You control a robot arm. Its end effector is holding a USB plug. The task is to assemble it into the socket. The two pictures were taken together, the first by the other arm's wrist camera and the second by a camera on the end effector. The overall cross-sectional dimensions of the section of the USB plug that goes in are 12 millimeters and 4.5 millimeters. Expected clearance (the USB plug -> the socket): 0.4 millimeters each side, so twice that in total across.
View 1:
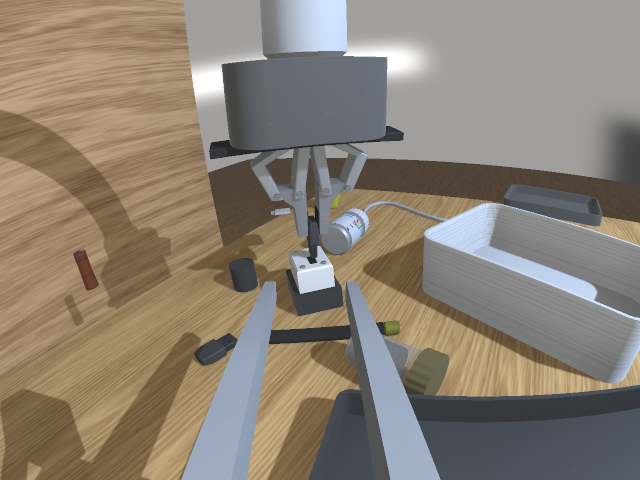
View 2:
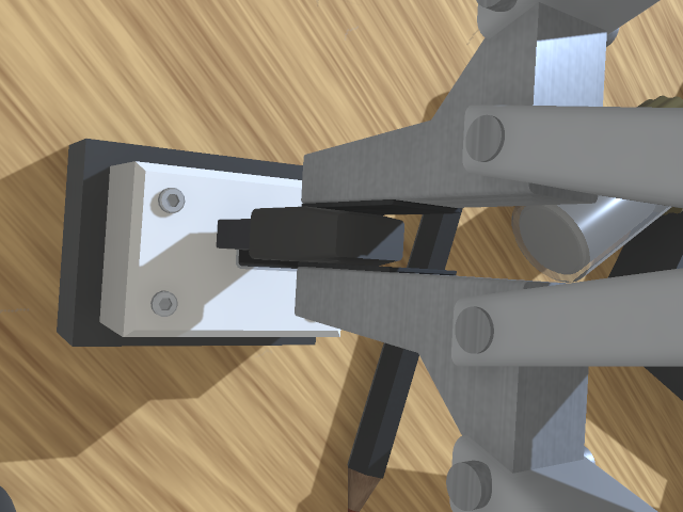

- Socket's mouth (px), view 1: (311, 259)
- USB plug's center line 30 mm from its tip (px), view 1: (311, 219)
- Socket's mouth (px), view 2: (274, 251)
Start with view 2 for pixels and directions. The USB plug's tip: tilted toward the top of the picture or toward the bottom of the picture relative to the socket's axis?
Down
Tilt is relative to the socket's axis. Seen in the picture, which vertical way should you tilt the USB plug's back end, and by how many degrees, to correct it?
Down, 3°
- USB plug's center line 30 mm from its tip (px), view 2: (370, 237)
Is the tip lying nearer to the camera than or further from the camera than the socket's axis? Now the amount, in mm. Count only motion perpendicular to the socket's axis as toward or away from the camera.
Nearer, 5.7 mm
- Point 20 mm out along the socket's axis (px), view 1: (308, 235)
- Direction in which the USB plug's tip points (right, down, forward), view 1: [0.04, 0.85, 0.53]
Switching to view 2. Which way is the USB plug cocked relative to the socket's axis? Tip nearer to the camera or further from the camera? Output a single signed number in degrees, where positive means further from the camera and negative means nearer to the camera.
-9
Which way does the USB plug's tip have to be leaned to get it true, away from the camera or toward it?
Away
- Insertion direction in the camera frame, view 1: [0.11, 0.91, 0.40]
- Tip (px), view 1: (312, 253)
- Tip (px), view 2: (249, 236)
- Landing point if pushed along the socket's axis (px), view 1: (313, 256)
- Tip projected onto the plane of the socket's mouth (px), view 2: (244, 235)
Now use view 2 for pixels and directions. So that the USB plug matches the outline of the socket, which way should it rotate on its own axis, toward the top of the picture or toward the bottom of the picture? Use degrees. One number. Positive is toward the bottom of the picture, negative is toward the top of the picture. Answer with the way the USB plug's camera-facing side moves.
0
